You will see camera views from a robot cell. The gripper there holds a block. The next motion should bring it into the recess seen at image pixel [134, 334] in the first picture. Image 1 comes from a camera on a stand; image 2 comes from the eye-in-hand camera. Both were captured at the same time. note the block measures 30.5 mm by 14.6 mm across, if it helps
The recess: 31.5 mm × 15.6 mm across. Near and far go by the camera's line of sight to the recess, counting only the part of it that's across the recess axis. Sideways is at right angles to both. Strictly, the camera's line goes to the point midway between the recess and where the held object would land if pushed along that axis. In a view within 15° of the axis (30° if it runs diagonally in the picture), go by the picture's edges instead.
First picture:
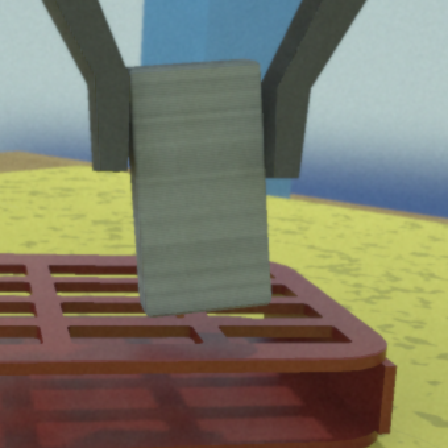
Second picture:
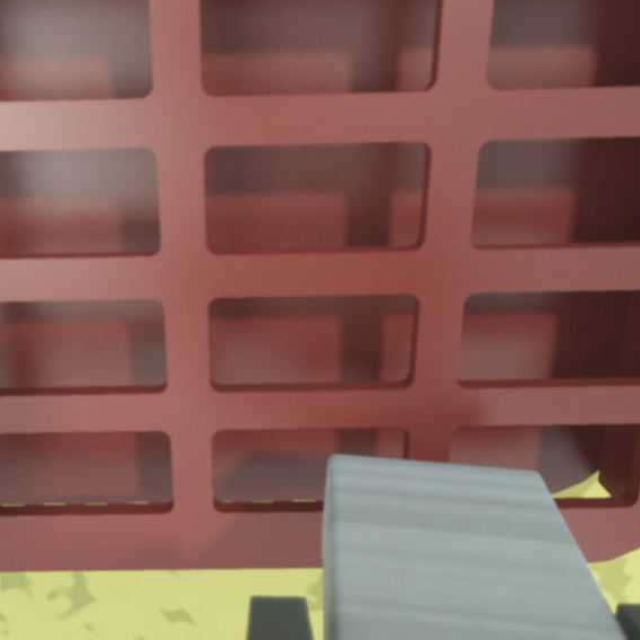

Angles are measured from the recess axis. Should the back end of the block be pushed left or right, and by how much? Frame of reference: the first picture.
Right, 7°
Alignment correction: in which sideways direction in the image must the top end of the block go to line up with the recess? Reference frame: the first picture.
Right
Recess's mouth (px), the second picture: (309, 471)
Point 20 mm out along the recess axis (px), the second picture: (326, 550)
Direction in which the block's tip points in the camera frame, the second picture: [0.14, -0.33, 0.93]
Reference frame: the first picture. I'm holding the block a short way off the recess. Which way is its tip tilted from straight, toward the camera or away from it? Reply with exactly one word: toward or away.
away
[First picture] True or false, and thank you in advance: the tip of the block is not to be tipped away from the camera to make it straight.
True
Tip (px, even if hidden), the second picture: (426, 501)
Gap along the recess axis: 7.9 mm
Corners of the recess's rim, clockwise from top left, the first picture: (66, 325), (191, 325), (205, 343), (72, 344)
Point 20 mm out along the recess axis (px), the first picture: (139, 253)
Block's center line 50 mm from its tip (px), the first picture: (192, 98)
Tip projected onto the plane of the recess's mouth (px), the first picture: (202, 335)
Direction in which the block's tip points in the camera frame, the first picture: [0.06, 0.98, 0.21]
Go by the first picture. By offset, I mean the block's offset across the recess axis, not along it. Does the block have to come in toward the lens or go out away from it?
in
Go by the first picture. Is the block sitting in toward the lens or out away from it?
out
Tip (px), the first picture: (204, 304)
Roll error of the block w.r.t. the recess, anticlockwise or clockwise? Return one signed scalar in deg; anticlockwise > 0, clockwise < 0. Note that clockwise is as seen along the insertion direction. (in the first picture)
-2
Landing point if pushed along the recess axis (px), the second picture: (413, 473)
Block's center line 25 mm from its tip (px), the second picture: (456, 622)
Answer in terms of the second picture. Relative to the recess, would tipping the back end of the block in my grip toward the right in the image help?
Yes
